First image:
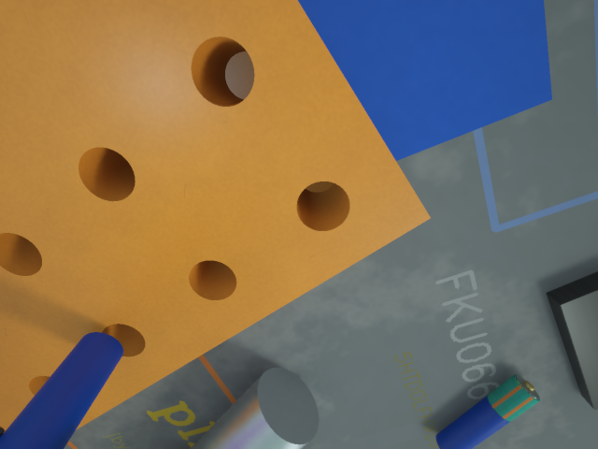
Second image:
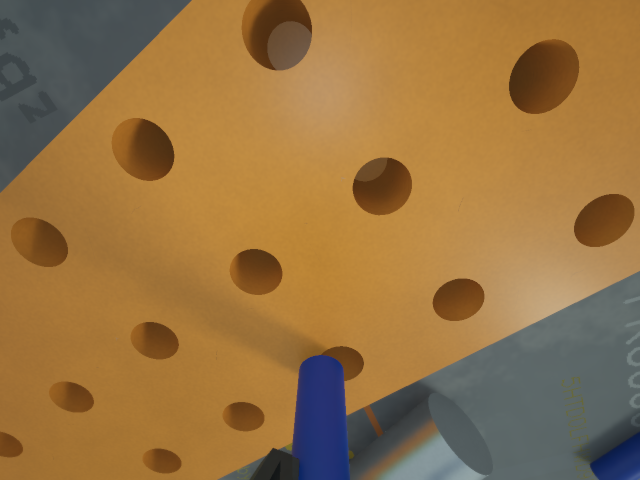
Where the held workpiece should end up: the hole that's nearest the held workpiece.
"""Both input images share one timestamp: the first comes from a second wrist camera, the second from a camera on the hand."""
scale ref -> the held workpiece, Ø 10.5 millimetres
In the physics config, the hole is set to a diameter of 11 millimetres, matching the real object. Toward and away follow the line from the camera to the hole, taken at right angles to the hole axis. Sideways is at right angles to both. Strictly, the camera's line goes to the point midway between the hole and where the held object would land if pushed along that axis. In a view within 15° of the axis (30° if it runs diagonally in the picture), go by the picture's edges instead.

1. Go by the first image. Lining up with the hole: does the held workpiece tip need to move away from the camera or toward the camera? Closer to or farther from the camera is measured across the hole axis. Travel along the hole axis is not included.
Toward
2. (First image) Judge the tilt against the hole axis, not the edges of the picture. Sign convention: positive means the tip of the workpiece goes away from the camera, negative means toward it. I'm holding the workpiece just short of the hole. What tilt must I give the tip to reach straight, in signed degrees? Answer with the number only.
2
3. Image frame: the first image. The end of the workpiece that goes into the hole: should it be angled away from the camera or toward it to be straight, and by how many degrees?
Away from the camera, 2°
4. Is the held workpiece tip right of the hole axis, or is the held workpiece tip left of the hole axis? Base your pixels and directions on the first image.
Left
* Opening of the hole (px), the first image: (123, 340)
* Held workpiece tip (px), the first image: (103, 346)
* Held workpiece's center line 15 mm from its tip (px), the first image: (62, 403)
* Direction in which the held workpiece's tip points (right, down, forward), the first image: [0.02, -0.45, 0.90]
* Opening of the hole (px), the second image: (340, 364)
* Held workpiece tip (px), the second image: (321, 370)
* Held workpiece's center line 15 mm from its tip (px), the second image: (320, 431)
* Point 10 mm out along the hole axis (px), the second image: (343, 399)
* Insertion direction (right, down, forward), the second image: [0.01, -0.41, 0.91]
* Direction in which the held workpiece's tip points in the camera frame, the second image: [0.02, -0.45, 0.90]
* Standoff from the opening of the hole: 1.3 mm
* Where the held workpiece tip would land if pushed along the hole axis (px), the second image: (321, 366)
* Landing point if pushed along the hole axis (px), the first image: (106, 342)
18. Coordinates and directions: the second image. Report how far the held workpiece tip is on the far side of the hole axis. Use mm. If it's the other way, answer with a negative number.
0.5
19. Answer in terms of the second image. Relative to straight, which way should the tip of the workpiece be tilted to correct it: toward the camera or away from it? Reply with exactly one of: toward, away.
away
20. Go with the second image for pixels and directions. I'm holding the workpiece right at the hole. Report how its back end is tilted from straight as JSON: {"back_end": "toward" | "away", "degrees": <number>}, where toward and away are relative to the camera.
{"back_end": "away", "degrees": 2}
